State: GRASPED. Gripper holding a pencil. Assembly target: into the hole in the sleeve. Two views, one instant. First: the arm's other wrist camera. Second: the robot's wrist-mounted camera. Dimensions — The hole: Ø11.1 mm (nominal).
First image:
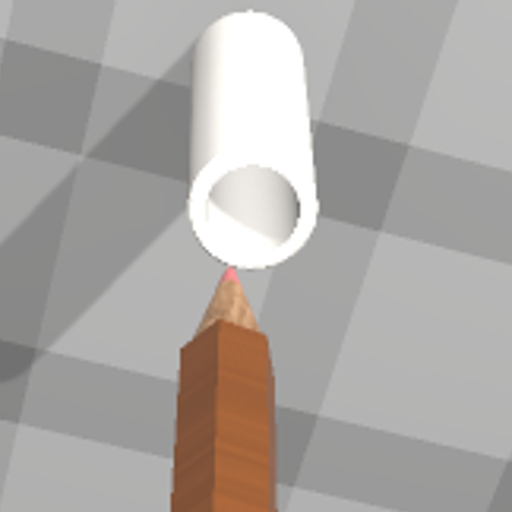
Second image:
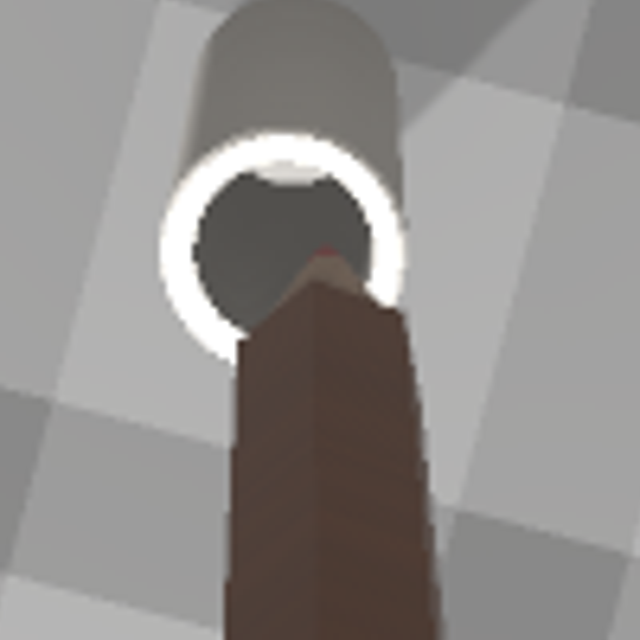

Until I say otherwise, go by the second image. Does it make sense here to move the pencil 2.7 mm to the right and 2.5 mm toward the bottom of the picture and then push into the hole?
Not yet. That move goes the wrong way. Move the pencil 2.7 mm to the left and 2.5 mm toward the bottom of the picture. Then guide it straight in.
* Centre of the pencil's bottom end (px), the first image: [230, 271]
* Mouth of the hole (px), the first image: [252, 210]
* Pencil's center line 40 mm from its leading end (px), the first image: [226, 442]
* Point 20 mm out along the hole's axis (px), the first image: [255, 288]
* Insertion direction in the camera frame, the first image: [0.00, -0.63, 0.77]
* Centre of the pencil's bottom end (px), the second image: [326, 253]
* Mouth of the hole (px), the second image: [283, 251]
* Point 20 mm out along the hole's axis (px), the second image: [277, 339]
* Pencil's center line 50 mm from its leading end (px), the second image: [334, 552]
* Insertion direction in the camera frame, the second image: [0.00, 0.00, 1.00]
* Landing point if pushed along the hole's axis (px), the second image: [327, 210]
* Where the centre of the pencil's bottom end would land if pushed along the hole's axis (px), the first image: [229, 231]
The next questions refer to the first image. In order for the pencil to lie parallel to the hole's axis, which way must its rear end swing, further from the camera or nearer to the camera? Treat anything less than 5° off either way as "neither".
neither
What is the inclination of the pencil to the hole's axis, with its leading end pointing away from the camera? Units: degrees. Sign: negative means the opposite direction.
2
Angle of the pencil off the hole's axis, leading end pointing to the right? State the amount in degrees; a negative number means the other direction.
1
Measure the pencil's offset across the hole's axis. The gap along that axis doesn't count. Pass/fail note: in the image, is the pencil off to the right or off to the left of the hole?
Off to the left
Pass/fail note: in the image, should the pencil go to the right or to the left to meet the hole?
To the right
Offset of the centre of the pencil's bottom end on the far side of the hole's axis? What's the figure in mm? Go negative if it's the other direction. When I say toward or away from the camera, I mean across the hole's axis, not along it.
2.4
